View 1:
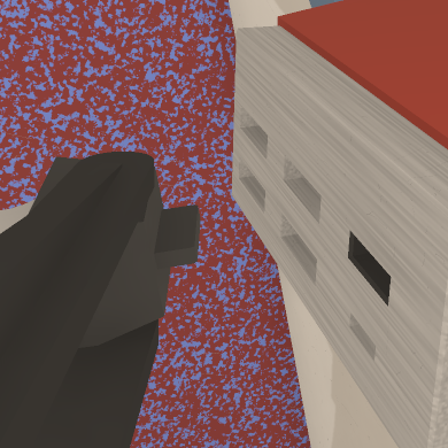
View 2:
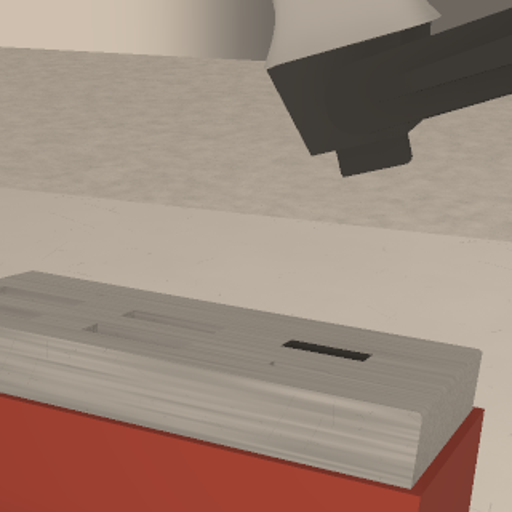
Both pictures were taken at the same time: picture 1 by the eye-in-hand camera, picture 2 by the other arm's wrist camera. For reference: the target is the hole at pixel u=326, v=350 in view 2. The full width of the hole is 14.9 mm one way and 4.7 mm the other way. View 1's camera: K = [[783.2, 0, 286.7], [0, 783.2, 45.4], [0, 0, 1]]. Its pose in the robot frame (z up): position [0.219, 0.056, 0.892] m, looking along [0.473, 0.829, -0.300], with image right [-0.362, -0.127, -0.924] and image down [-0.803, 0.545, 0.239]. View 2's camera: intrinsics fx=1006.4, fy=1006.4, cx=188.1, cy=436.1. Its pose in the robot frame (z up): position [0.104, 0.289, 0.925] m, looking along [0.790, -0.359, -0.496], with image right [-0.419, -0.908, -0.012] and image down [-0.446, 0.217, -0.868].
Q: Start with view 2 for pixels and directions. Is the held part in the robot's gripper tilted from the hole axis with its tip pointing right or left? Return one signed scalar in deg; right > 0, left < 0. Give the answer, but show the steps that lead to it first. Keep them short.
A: Tip at (377, 169)
20 mm back along its center line: (353, 59)
If it were straight, that would be at (392, 54)
The difference has a component of 37.8 px left
At about 5.62 px/mm, that's 37.8 / 5.62 = 6.7 mm
Its back end leans asin(6.7 / 20) = 20° that way, so its tip points right
Answer: +20
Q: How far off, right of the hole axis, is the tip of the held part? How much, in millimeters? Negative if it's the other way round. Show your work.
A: Tip at (377, 169), hole at (326, 350)
Gap along the axis ≈ 32.5 mm
Pushed straight in, it lands at (354, 337)
Its miss has a component of 26.7 px right
Scale that way ≈ 5.25 px/mm
Offset = 26.7 / 5.25 = 5.1 mm
Answer: +5.1
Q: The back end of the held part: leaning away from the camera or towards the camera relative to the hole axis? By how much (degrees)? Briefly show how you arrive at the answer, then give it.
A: If it were straight, the held part would be seen about 86° from end-on
It's seen about 80° from end-on
Its back end leans 86 - 80 = 6° towards the camera, so its tip points away from the camera
Answer: Towards, 6°
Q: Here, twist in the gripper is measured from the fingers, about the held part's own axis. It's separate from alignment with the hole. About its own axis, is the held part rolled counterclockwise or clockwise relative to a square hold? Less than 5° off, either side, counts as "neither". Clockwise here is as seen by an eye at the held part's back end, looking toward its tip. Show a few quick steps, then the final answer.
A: Across its tip, its midline runs from (345, 175) to (409, 162)
Square in the fingers, that would run from (344, 176) to (410, 160)
So it's rolled about 9° clockwise
Answer: Clockwise
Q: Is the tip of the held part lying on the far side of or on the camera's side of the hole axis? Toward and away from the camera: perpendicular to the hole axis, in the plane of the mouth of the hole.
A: Far side
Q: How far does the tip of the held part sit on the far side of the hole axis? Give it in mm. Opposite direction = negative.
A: +12.3
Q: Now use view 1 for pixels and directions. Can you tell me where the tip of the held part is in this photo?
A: (197, 232)
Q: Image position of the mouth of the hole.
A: (368, 266)
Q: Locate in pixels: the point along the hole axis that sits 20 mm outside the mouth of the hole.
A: (264, 285)
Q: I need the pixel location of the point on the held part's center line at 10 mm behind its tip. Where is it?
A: (135, 241)
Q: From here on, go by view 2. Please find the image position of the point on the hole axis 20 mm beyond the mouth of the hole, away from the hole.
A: (339, 243)
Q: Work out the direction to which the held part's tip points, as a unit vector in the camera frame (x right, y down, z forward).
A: [0.28, 0.89, 0.36]
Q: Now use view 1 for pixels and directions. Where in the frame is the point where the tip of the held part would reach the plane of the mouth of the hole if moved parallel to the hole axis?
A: (377, 204)
